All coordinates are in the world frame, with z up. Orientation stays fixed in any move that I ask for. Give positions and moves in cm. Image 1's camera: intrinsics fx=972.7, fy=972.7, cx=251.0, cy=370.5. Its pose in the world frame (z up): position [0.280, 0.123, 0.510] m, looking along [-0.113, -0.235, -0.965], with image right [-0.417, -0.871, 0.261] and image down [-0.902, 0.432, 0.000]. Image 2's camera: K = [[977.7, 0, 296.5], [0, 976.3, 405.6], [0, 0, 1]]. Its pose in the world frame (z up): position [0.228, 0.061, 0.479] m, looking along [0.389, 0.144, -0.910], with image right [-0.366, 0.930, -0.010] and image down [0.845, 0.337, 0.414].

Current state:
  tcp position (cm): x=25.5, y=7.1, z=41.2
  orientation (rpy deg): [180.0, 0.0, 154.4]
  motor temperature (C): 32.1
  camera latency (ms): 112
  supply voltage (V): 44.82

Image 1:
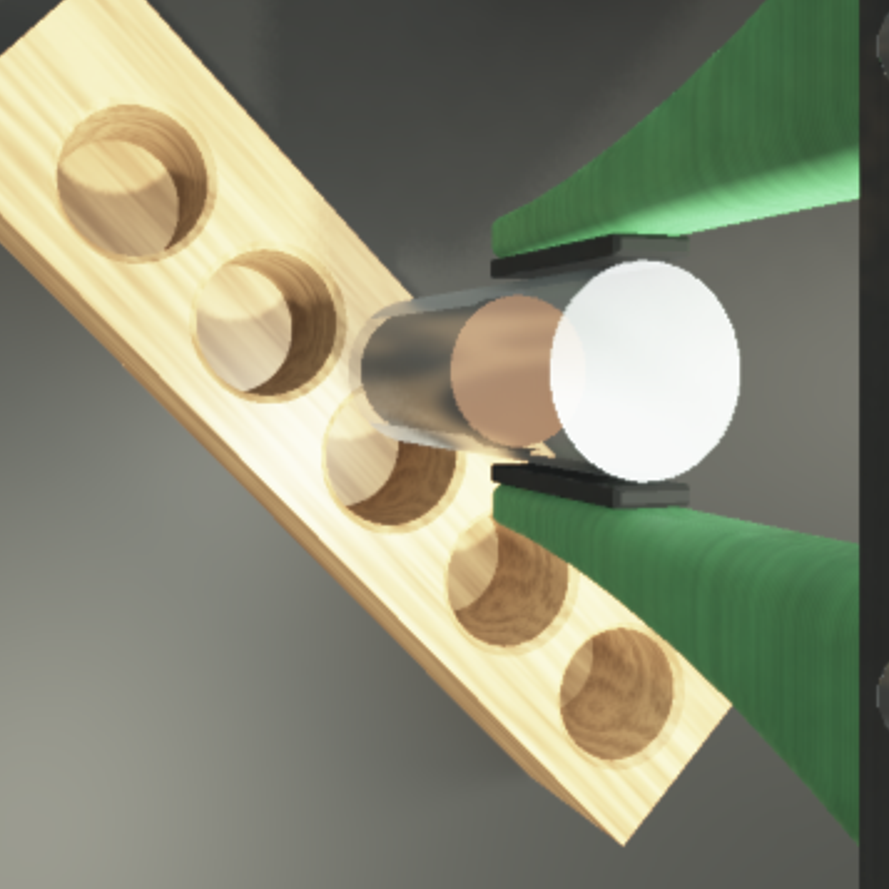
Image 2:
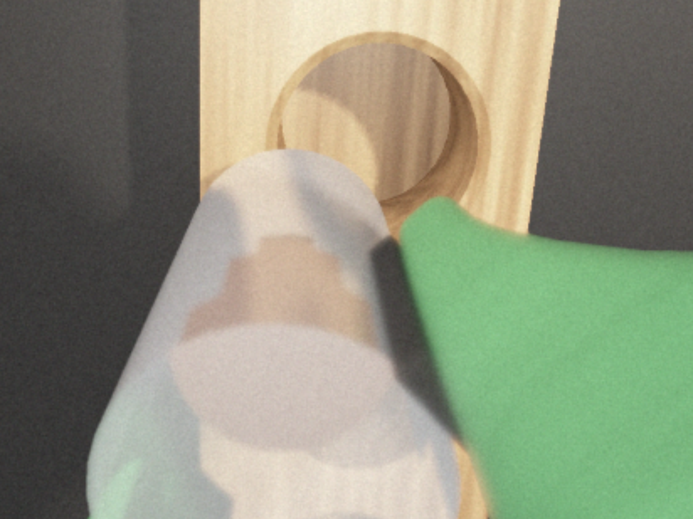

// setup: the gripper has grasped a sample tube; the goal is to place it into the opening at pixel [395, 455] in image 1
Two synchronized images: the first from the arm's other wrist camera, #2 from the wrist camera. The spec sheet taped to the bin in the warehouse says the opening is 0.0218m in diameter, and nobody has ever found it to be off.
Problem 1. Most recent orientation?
[180.0, 0.0, 154.4]
